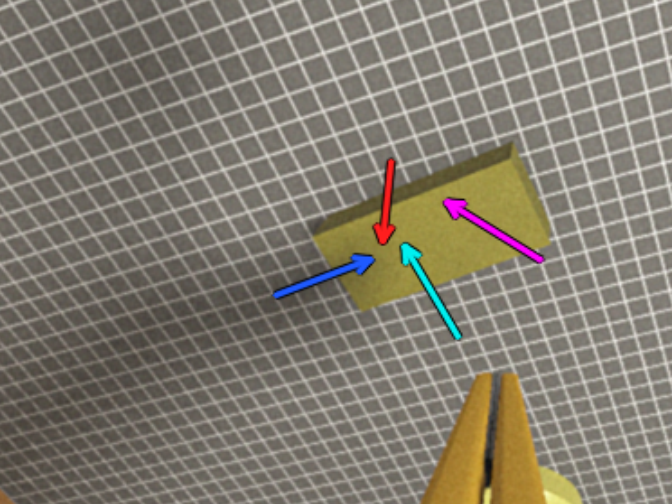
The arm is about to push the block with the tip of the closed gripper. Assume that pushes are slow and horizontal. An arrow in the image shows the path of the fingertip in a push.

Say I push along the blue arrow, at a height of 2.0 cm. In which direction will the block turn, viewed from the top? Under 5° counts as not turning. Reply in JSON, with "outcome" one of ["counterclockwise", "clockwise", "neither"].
{"outcome": "neither"}
